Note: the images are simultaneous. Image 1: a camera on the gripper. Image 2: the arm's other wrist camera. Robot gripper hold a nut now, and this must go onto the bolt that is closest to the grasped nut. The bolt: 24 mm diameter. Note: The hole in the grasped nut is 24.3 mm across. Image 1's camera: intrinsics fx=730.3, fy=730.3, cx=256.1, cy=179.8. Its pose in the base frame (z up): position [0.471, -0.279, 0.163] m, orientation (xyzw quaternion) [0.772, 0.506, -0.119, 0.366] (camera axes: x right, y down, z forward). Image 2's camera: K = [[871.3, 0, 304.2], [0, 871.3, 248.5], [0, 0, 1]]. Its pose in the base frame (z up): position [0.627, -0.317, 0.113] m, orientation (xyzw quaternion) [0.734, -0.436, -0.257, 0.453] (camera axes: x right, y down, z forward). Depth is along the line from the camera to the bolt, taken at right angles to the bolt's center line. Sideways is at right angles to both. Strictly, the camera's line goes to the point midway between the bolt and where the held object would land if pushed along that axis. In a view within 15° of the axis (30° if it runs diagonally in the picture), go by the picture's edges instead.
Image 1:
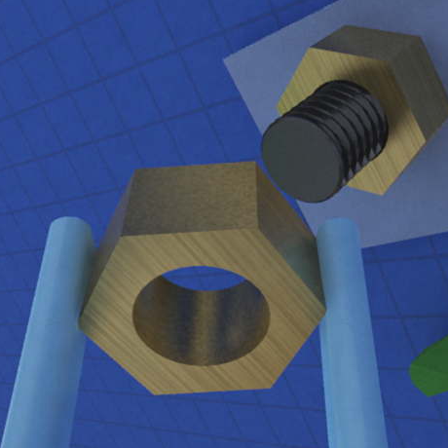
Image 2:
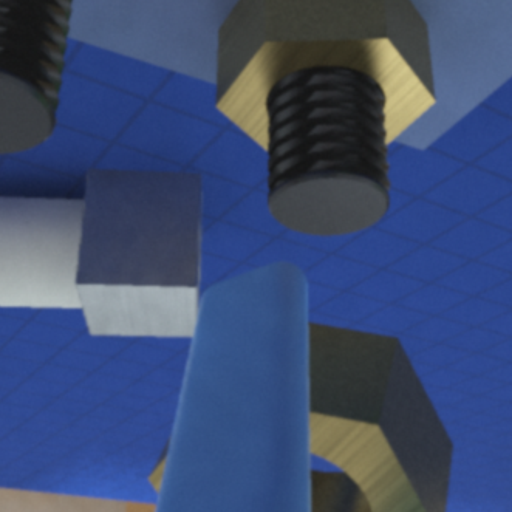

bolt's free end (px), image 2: (329, 208)
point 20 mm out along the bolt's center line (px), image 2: (332, 305)
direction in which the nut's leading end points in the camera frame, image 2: [0.22, -0.50, 0.84]
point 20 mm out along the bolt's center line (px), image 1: (253, 200)
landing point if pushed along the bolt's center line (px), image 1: (309, 158)
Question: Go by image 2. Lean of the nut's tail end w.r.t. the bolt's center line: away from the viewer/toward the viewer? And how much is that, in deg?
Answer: 32.7° toward
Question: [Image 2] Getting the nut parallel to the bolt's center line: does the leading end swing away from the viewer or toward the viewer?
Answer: toward
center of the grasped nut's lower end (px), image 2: (319, 417)
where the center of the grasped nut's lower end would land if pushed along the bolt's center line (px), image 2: (314, 204)
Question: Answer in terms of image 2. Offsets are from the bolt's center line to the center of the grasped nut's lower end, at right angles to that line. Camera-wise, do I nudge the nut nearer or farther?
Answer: farther
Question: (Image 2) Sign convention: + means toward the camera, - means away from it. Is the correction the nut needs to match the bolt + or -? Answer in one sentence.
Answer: The correction is -.
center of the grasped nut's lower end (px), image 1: (205, 245)
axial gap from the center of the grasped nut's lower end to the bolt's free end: 40.8 mm
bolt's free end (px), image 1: (299, 162)
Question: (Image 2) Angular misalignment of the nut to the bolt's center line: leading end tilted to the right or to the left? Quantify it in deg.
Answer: 12.6° right
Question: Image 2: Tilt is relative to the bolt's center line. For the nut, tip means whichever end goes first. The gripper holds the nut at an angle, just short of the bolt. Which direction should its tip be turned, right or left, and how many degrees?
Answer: Left, 12.6 degrees
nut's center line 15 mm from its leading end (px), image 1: (202, 297)
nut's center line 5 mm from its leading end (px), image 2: (313, 437)
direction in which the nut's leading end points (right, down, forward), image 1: [-0.02, -0.56, 0.83]
